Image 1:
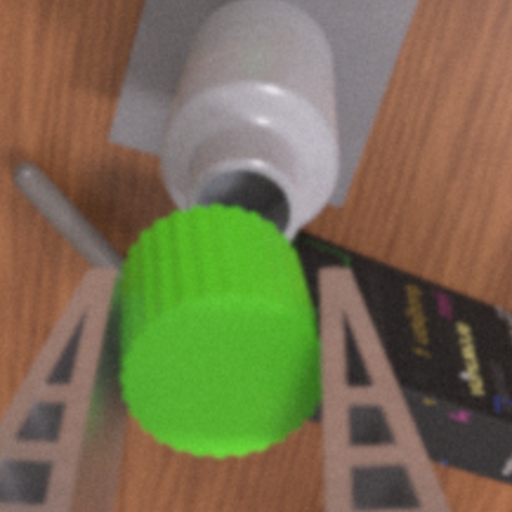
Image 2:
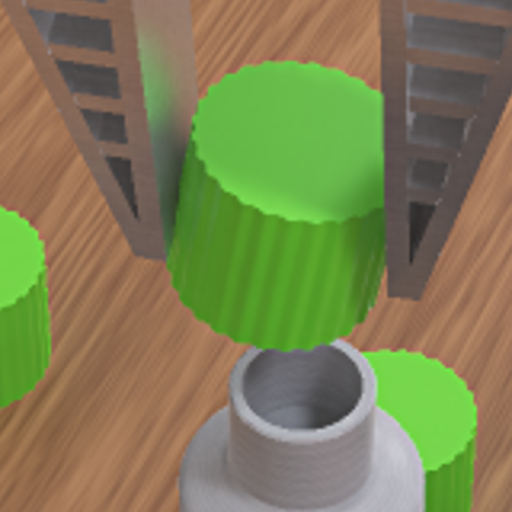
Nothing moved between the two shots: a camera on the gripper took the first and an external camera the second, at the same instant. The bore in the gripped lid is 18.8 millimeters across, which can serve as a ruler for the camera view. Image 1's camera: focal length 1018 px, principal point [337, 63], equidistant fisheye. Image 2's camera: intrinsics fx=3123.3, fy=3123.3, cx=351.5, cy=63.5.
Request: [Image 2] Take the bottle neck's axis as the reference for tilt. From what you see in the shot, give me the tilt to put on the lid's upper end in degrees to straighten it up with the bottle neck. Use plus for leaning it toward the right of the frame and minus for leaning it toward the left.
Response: -9°
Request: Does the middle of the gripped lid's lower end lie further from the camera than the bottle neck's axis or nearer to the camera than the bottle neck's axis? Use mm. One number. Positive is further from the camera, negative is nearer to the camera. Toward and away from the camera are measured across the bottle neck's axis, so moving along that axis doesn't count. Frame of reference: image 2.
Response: 0
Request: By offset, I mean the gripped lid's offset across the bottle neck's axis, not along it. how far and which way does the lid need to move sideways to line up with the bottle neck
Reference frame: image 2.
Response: 3 mm right
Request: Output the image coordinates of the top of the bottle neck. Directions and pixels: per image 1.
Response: [243, 212]
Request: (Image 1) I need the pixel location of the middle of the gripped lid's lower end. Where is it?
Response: [210, 284]
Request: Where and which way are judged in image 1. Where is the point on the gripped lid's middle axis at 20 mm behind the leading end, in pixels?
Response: [224, 375]
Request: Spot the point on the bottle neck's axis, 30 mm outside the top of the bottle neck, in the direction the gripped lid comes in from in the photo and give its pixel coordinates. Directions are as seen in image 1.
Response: [230, 327]
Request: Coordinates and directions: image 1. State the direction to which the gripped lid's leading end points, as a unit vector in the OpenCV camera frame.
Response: [-0.19, -0.34, 0.92]
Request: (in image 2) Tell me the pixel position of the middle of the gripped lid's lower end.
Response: [273, 268]
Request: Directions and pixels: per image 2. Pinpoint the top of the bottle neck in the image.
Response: [302, 384]
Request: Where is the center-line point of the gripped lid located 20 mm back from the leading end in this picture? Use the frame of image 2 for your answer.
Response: [301, 146]
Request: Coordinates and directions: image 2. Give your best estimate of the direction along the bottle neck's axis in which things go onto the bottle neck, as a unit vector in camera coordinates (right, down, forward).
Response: [-0.02, 0.74, 0.67]
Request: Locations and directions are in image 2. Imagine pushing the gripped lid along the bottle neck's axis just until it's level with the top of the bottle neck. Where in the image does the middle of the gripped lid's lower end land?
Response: [273, 383]
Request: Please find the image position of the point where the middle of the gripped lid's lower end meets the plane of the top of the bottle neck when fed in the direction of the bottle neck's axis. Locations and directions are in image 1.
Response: [221, 215]
